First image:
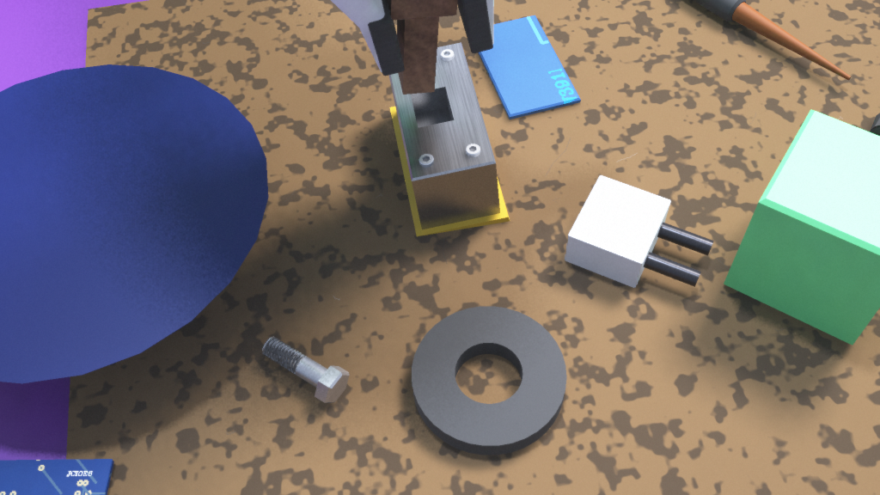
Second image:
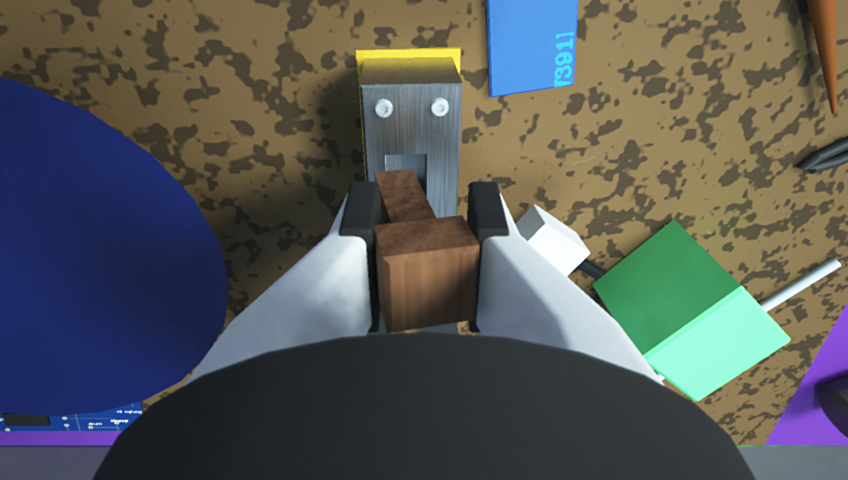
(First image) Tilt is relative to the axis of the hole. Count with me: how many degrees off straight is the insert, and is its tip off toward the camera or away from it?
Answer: 2 degrees, toward the camera.
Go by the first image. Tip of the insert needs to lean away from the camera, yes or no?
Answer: Yes
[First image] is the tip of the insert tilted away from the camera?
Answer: no
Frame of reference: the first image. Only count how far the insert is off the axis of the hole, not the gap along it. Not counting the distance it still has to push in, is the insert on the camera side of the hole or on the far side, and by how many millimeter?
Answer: On the far side, 1.7 mm.
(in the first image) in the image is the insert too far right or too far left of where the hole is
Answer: too far left
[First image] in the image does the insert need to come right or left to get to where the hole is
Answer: right
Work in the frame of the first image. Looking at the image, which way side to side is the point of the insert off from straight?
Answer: Left
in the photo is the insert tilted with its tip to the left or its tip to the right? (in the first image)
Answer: left
